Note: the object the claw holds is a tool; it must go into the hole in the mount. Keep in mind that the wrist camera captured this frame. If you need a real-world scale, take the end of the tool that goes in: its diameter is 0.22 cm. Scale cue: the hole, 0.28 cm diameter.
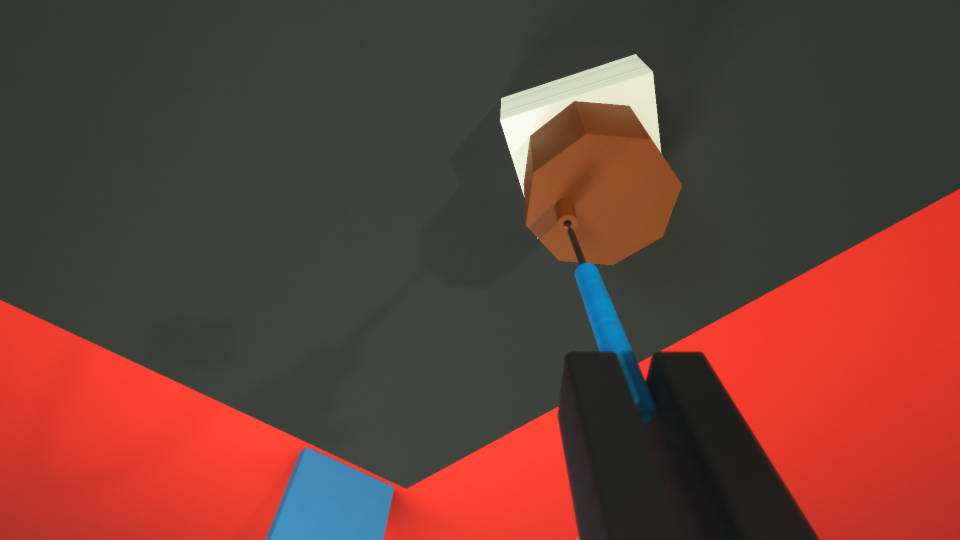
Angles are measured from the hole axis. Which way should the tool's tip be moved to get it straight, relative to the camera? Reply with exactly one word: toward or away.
toward
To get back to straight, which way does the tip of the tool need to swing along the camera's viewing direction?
Toward the camera
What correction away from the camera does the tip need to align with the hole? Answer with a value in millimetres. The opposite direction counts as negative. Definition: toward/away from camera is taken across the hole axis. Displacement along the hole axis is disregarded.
0.8
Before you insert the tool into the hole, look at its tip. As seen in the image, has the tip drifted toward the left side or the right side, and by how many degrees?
The left side, 4.4 degrees
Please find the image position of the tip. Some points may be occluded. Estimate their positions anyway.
(568, 226)
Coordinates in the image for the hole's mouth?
(567, 224)
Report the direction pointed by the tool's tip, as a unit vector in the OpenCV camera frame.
[0.00, -0.51, 0.86]
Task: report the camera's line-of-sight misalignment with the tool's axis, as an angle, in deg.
27.6
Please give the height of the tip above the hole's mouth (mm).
3.1
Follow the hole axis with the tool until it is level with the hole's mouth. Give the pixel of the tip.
(568, 222)
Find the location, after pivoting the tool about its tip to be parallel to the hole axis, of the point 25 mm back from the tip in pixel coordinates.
(577, 270)
